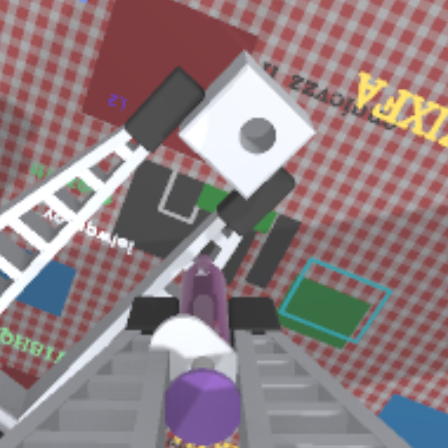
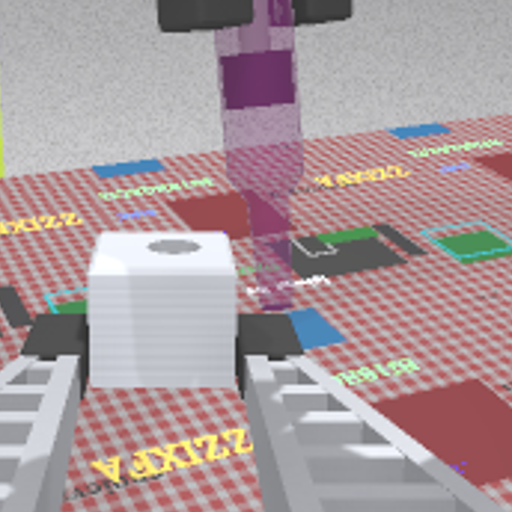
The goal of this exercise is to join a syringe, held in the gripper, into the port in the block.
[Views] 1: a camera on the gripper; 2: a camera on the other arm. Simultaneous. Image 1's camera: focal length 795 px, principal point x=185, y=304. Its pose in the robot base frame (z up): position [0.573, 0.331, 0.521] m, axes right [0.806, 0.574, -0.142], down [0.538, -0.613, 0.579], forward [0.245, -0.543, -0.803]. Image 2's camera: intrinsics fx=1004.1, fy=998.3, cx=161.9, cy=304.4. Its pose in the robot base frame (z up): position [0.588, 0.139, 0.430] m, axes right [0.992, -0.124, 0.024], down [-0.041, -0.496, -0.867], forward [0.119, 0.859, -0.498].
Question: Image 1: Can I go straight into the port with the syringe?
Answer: No. Swing the syringe's rear end 9° away from the camera, pivoting on its tip. Shift the syringe 13 mm right and 28 mm towards the camera. Then slide it straight in.
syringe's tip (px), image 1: x=203, y=263
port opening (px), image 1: x=257, y=136
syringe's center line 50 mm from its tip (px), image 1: x=203, y=339
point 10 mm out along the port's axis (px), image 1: x=259, y=149
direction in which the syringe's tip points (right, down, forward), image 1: [0.02, -0.31, 0.95]
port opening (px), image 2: x=173, y=246
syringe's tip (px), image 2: x=276, y=307
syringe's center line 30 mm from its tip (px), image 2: x=255, y=53
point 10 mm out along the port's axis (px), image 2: x=174, y=180
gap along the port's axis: 0 mm
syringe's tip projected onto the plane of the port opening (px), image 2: x=276, y=310
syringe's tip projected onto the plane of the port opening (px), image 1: x=203, y=262
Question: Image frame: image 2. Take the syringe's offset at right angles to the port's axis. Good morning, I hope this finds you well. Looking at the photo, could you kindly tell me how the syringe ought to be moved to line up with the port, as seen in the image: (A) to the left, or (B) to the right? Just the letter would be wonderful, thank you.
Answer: A
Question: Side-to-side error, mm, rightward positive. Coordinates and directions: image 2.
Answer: 14 mm
